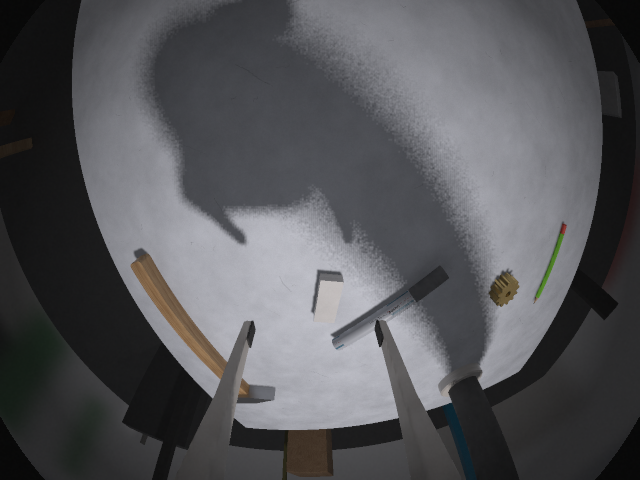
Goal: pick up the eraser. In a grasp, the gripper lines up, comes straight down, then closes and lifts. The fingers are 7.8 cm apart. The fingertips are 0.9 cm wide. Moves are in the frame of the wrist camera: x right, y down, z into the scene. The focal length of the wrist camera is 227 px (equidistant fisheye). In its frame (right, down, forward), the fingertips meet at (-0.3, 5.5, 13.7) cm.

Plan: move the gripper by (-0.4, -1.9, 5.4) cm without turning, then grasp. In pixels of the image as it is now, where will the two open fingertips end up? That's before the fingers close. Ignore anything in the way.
(266, 281) and (357, 280)

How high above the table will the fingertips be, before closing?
1.3 cm

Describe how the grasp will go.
The fingers miss it, and close on air.

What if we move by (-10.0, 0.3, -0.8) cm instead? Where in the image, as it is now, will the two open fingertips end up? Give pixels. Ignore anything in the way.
(135, 315) and (220, 329)

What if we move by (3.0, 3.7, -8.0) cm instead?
(289, 472) and (465, 442)
